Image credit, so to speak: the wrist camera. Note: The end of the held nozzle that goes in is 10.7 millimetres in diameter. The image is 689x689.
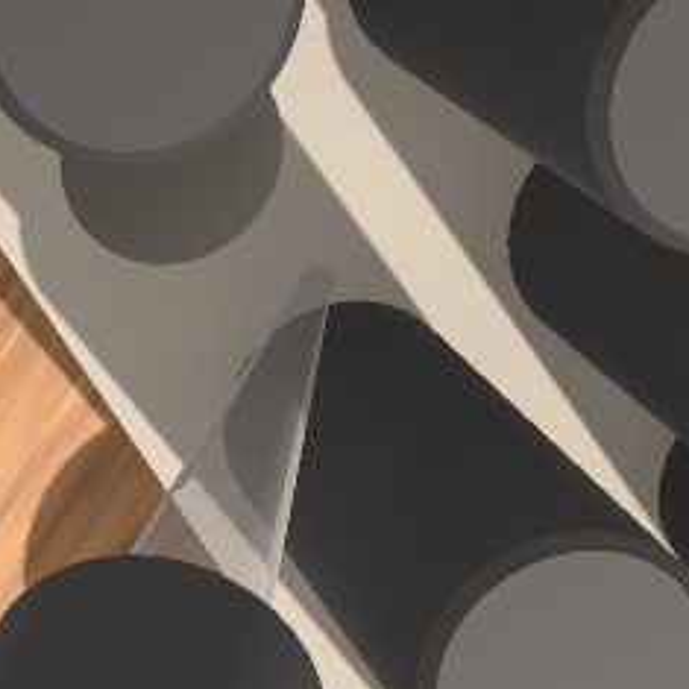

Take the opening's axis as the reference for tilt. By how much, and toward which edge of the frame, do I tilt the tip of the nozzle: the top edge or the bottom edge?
10° toward the bottom edge
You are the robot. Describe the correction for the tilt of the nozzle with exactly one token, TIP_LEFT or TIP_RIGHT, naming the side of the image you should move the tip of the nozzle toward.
TIP_LEFT
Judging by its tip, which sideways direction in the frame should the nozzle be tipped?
Left
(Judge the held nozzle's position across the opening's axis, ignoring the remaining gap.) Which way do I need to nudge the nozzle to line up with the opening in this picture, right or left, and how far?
Left, 6 mm
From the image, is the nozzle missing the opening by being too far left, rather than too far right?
No
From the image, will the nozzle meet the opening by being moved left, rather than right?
Yes
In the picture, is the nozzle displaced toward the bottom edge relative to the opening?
Yes
